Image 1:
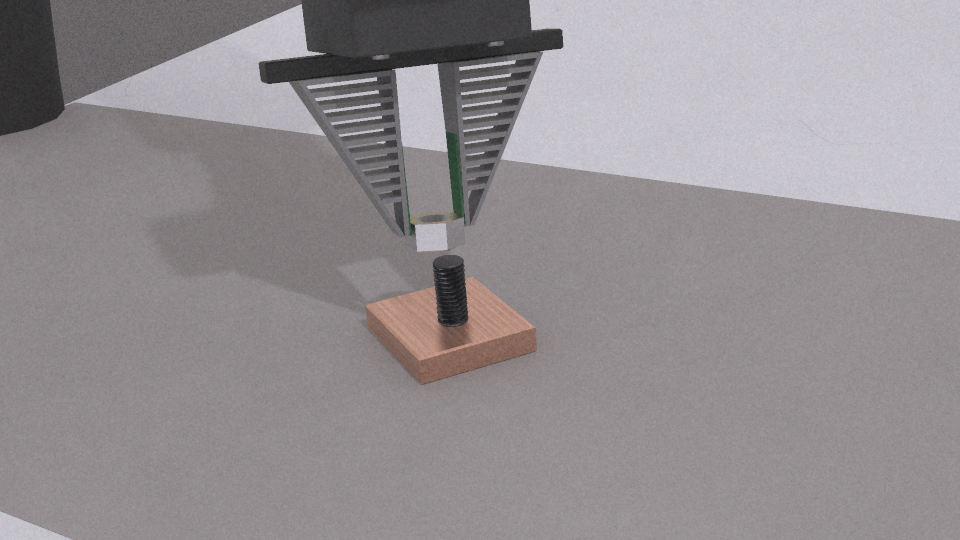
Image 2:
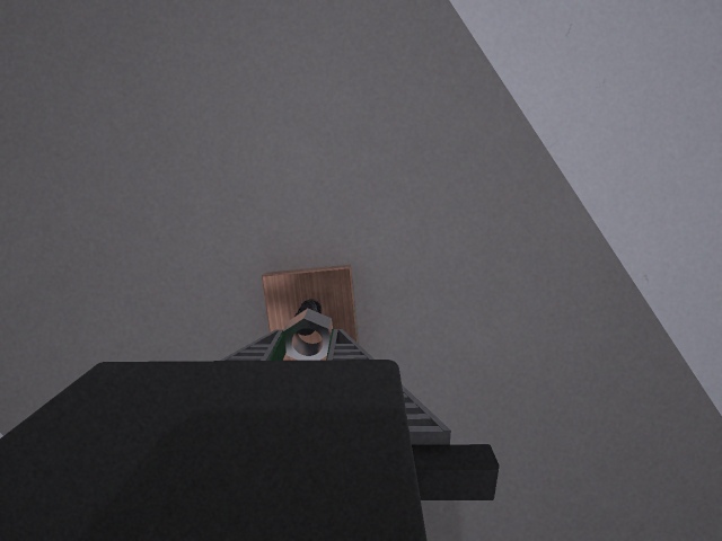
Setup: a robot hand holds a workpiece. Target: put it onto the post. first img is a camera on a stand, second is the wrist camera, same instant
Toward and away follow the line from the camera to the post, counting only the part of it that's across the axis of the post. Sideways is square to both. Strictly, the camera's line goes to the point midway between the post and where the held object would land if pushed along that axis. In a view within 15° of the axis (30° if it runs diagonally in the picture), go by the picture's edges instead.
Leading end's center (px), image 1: x=435, y=245
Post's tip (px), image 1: x=448, y=260
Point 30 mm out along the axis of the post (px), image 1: x=440, y=168
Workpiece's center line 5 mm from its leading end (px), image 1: x=434, y=229
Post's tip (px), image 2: x=304, y=324
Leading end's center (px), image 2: x=311, y=330
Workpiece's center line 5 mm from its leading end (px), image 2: x=309, y=337
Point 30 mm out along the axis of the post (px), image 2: x=290, y=355
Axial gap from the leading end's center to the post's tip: 0.0055 m
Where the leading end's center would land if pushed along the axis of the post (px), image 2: x=313, y=325
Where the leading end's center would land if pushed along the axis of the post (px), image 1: x=437, y=261

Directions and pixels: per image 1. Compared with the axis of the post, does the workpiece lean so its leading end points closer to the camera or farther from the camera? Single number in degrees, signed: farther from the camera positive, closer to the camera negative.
-10

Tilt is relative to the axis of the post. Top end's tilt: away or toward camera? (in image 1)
away
